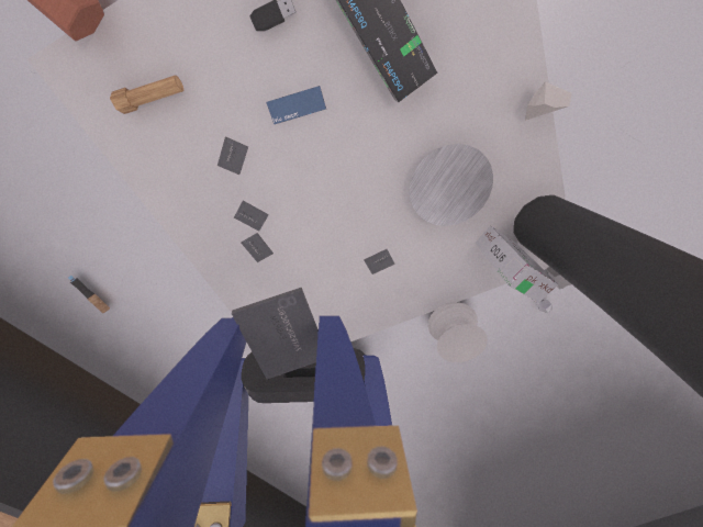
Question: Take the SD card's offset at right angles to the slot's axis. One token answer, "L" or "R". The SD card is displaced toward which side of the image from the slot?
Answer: L
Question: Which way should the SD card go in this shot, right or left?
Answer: It should go right.
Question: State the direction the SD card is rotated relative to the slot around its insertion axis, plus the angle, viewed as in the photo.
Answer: counterclockwise, 12°
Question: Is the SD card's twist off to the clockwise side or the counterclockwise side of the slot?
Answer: counterclockwise
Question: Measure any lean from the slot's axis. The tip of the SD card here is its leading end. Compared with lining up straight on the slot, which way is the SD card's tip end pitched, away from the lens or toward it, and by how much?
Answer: Toward the lens, 24°
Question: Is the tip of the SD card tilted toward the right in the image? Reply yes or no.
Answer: yes
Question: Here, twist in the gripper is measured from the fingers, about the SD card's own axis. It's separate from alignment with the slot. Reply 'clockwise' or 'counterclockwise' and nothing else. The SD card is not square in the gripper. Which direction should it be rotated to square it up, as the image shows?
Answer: clockwise
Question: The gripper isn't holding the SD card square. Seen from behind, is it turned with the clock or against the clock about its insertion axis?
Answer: It's turned against the clock.
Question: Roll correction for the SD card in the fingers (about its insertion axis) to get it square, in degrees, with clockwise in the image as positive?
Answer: 9°
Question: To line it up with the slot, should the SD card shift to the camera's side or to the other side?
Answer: the other side
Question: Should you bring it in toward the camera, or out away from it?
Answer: Out away from it
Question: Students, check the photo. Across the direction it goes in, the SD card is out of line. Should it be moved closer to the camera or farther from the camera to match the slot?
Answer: Farther
